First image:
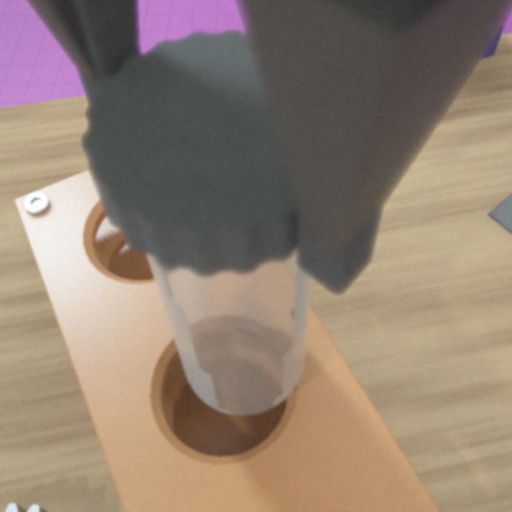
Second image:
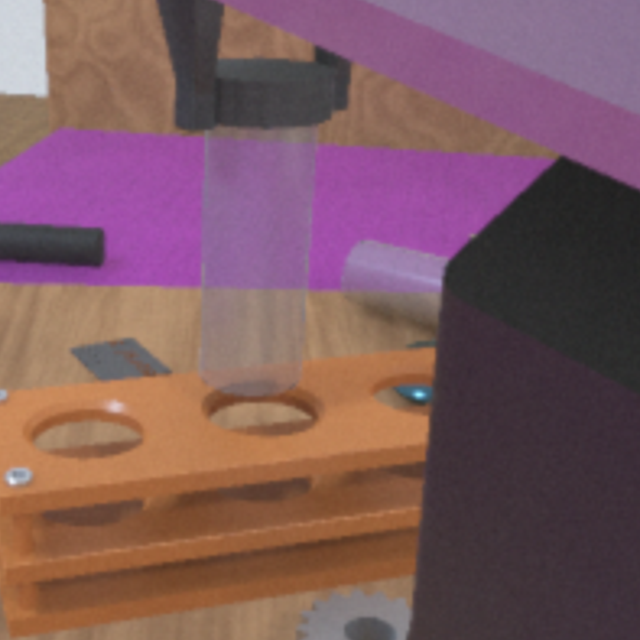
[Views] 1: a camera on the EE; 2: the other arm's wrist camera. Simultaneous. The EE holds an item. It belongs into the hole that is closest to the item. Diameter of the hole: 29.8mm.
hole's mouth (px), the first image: (224, 384)
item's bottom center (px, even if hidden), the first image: (244, 353)
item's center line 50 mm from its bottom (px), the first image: (231, 240)
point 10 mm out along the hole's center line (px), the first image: (221, 368)
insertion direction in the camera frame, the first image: [0.00, 0.63, 0.78]
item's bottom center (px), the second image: (250, 377)
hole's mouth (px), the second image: (263, 407)
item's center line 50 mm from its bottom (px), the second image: (258, 196)
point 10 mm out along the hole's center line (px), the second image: (265, 373)
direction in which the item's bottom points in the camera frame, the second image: [-0.01, 0.88, 0.47]
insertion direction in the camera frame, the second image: [-0.01, 0.88, 0.47]
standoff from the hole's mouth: 6 mm
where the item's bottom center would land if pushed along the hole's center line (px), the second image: (249, 398)
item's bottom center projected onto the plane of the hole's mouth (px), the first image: (245, 363)
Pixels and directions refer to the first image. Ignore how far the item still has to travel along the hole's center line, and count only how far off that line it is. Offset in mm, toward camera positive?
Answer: -4 mm
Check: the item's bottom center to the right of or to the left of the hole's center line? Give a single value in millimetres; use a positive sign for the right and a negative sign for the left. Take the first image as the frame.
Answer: 6
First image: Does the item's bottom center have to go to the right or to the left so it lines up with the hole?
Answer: left
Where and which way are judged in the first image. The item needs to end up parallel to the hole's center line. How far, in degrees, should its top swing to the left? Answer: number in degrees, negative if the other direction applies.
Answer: 0
